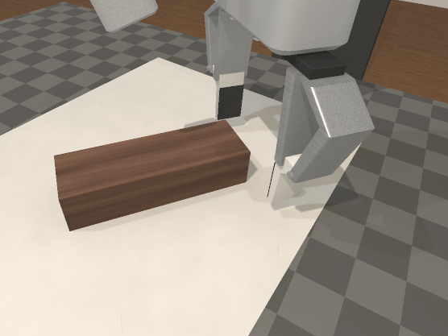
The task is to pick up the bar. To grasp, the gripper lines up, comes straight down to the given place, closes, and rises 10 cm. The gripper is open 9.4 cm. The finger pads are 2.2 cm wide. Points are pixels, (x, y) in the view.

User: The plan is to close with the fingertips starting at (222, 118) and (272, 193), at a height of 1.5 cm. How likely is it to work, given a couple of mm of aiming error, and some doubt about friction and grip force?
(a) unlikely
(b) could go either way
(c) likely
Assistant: c
